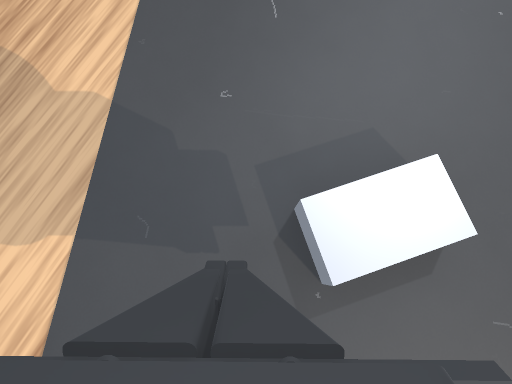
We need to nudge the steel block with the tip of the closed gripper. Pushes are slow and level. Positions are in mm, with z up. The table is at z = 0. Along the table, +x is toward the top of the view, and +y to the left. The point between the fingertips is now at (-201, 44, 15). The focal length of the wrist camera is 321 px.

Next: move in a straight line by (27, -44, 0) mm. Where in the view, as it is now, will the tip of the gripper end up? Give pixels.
(339, 201)

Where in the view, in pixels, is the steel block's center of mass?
(378, 220)

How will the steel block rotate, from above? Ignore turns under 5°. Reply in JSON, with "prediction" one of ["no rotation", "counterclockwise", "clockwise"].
{"prediction": "clockwise"}
